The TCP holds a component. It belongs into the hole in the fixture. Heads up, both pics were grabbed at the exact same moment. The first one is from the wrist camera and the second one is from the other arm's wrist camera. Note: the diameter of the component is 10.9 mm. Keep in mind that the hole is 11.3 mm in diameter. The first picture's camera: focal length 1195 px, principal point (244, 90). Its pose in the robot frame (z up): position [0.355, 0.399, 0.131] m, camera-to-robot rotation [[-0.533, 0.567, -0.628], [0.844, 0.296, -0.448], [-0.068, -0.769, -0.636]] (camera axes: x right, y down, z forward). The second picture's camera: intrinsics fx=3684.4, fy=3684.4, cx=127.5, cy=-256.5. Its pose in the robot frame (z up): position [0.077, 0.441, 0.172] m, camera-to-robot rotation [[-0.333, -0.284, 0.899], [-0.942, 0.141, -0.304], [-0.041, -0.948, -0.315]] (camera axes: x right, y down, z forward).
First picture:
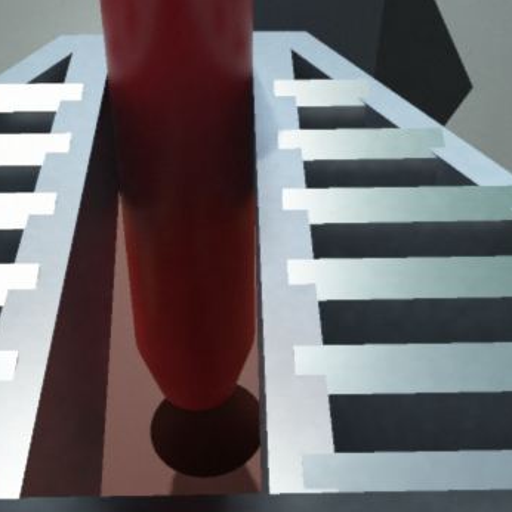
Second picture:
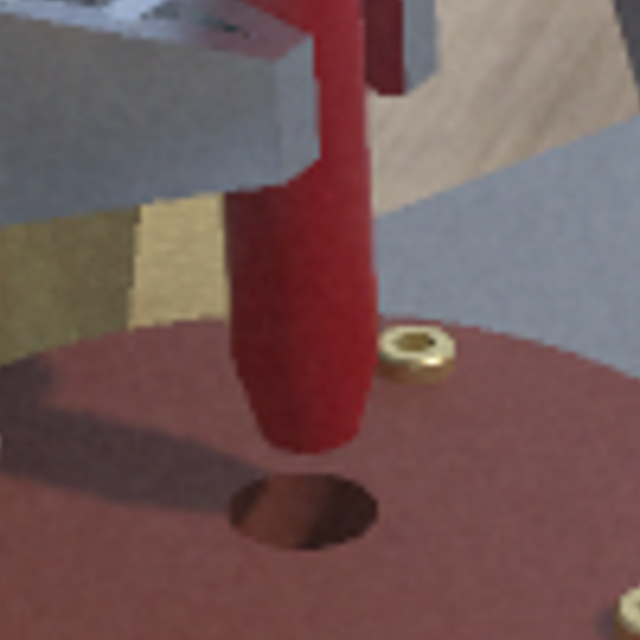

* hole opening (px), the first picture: (207, 426)
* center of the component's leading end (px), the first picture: (197, 377)
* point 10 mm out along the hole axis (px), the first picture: (198, 362)
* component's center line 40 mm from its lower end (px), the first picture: (178, 36)
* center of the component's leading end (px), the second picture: (309, 426)
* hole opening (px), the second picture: (302, 510)
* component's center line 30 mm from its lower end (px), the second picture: (288, 60)
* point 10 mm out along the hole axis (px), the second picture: (299, 390)
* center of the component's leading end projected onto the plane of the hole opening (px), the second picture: (312, 510)
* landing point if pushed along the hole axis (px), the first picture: (204, 421)
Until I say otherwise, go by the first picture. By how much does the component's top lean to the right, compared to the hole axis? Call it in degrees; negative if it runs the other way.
3
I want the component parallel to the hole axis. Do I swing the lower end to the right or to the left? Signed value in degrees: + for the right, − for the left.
3
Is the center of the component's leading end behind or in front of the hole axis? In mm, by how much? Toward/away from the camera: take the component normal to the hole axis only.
behind, 1 mm
